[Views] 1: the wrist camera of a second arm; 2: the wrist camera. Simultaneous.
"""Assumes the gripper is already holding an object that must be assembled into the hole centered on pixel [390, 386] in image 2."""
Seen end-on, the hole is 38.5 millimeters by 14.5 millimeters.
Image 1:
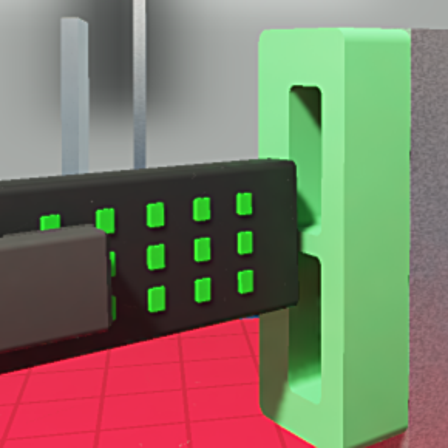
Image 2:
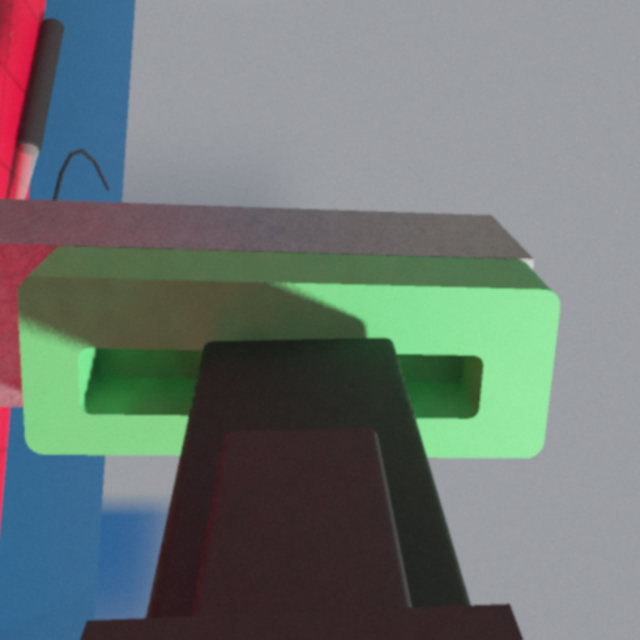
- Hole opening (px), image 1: (304,159)
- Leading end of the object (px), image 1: (283,230)
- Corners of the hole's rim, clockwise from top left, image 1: (289,84), (322,86), (321,237), (288,228)
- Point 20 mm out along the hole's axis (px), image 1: (239,165)
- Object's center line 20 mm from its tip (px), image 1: (218,240)
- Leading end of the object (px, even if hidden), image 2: (299,369)
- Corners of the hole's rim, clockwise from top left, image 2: (298,351), (484,355), (478,419), (296,417)
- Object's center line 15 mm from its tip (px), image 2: (300,405)
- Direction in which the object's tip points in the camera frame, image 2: [-0.09, -0.30, 0.95]
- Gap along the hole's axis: 3 mm
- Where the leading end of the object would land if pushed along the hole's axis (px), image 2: (299,363)
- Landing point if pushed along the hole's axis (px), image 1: (293,228)

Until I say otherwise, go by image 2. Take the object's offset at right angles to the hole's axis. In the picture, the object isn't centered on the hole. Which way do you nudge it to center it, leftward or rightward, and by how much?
Rightward, 18 mm

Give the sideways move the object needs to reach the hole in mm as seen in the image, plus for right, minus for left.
+18 mm

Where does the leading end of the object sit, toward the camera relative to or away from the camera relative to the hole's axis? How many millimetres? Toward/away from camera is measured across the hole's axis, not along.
8 mm toward

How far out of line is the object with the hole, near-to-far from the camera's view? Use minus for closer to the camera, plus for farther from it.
-8 mm

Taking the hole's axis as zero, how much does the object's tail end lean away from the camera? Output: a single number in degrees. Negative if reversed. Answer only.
2

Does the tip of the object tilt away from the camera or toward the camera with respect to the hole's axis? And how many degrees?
2° toward

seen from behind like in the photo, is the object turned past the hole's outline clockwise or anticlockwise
anticlockwise

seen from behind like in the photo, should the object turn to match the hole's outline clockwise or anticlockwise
clockwise
